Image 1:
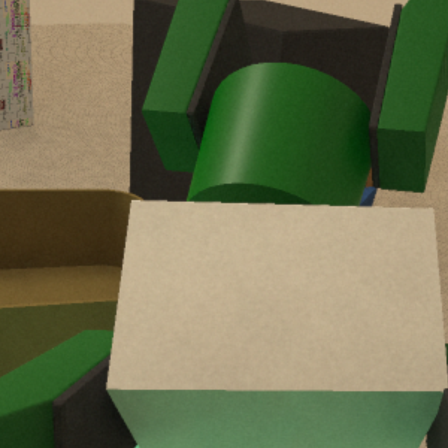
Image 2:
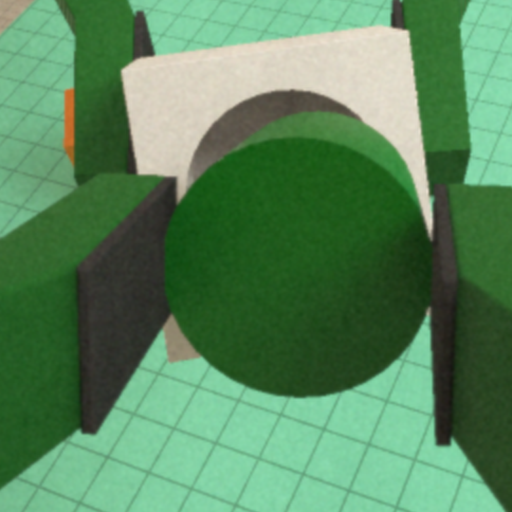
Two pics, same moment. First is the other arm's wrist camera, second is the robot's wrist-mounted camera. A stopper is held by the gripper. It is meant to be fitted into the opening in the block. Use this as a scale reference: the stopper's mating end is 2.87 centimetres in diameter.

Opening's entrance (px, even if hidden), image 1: [283, 277]
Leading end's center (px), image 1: [264, 236]
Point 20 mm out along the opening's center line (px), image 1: [285, 173]
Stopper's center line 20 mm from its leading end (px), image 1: [289, 145]
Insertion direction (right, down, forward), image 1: [0.02, 0.89, -0.46]
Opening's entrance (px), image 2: [289, 190]
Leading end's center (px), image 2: [318, 209]
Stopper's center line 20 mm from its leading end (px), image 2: [302, 258]
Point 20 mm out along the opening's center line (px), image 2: [300, 222]
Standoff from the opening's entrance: 8.3 mm
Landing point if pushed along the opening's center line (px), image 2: [313, 196]
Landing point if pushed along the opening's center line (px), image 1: [262, 281]

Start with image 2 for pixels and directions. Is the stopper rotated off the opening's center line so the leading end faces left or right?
Right

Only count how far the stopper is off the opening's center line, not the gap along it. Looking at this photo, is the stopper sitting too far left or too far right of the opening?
It's sitting too far right.

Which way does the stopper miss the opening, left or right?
right

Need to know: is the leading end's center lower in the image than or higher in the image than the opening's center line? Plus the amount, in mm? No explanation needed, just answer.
Lower, 1.0 mm

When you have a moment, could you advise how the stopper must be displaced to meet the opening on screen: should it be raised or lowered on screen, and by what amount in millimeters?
Raised, 1.0 mm

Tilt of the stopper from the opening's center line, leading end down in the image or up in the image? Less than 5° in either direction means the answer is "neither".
neither

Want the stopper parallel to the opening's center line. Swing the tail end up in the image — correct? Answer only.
Yes

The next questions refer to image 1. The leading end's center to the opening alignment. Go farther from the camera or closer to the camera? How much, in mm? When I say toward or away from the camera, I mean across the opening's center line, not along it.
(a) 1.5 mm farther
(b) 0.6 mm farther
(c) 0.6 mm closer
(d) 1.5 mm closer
d

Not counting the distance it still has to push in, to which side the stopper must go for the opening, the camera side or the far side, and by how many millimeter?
To the camera side, 1.5 mm.
